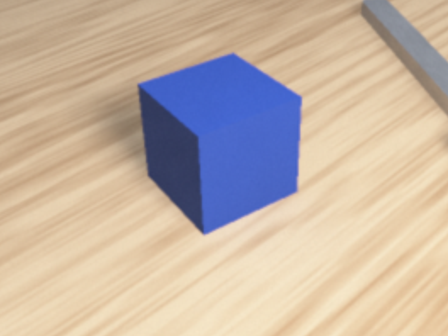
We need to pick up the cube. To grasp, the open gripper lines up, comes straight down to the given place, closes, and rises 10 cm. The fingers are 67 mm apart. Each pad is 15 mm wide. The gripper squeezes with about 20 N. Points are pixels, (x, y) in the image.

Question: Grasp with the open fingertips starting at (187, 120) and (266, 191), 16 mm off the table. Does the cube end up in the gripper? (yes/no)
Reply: yes
